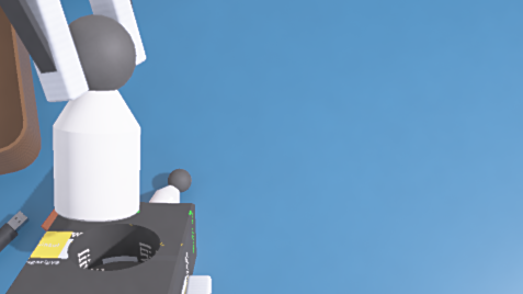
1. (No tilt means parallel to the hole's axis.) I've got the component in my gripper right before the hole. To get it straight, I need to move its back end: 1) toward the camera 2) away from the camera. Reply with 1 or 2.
1
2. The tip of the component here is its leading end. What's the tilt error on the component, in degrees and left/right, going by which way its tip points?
6° left
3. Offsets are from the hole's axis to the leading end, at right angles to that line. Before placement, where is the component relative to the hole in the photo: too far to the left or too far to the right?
It's too far to the left.
